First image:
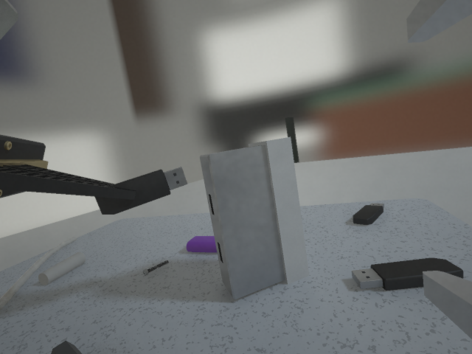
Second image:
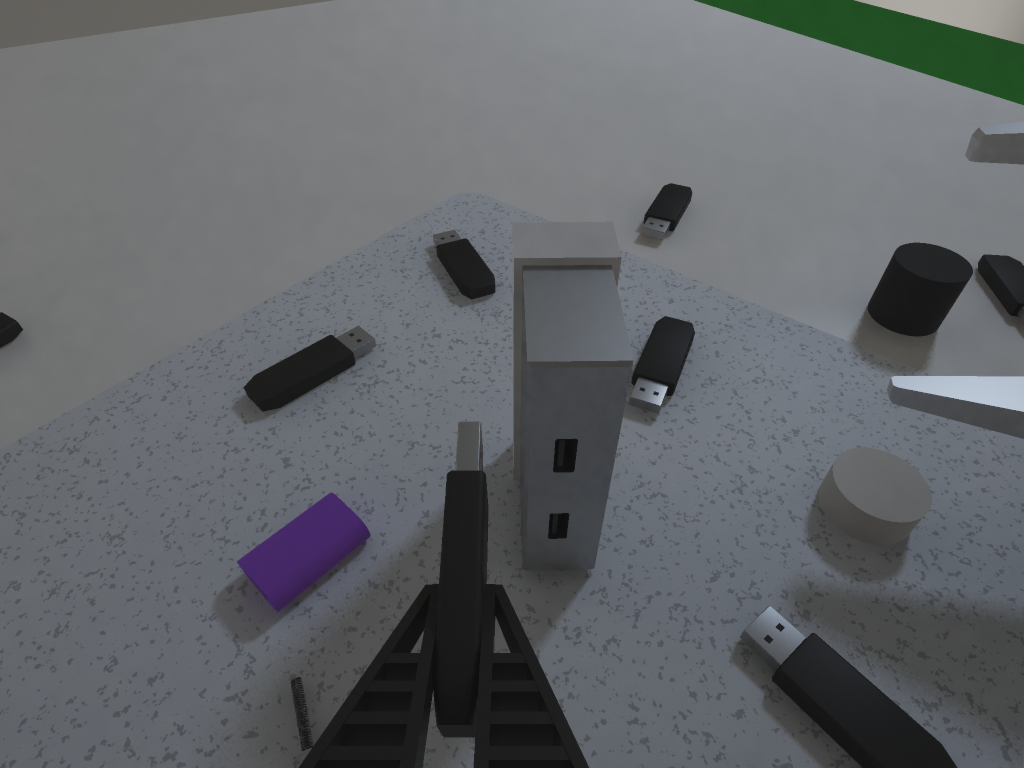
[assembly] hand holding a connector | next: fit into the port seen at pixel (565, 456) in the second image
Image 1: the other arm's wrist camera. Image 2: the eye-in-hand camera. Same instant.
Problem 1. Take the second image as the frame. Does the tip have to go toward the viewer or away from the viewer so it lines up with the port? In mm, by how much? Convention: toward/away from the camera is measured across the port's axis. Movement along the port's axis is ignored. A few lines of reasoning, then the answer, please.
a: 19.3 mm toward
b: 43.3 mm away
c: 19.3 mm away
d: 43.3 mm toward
The second image: tip at [471, 437], port at [565, 456]
The first image: tip at [184, 175], port at [211, 204]
Let g be the gap along the axis, d the offset away from the second image's camera, and s the offset to the right in the second image
s ≈ -20.4 mm
In the second image it looks -5.5 mm out along the axis: 0.79 g + 0.61 d + 0.05 s = -5.5
In the first image it looks -22.8 mm across the axis (down is positive): 0.98 d + 0.19 s = -22.8
Solving: g = 9.2 mm, d = -19.3 mm
Answer: c
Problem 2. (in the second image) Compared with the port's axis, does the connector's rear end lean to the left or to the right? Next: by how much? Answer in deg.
1° left
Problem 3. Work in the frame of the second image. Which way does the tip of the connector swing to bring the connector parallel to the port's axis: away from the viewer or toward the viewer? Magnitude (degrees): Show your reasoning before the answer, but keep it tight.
If it were straight, the connector would be seen about 50° from end-on
It's seen about 58° from end-on
Its rear end leans 58 - 50 = 8° away from the viewer, so its tip points toward the viewer
Answer: 8° away
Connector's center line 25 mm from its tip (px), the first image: [146, 188]
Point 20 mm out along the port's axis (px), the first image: [178, 212]
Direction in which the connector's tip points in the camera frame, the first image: [0.89, -0.33, 0.30]
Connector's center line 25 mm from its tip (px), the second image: [465, 555]
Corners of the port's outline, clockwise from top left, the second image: [555, 438], [578, 438], [574, 472], [552, 472]
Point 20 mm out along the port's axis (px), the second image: [572, 530]
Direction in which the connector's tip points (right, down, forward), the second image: [0.00, -0.80, 0.60]
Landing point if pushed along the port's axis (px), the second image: [472, 403]
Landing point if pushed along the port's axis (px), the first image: [198, 172]
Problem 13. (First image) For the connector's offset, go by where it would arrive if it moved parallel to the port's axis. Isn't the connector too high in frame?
Yes
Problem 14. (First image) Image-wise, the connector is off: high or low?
High
